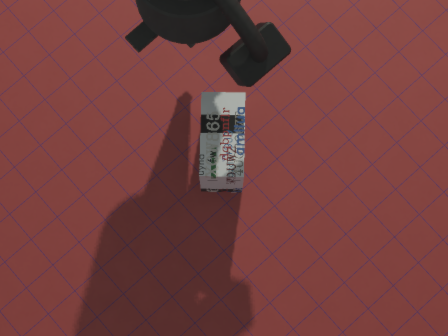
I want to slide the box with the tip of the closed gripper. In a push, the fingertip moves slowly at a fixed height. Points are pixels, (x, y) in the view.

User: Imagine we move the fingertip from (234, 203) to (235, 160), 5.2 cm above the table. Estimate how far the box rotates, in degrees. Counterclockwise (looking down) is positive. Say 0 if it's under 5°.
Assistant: 18
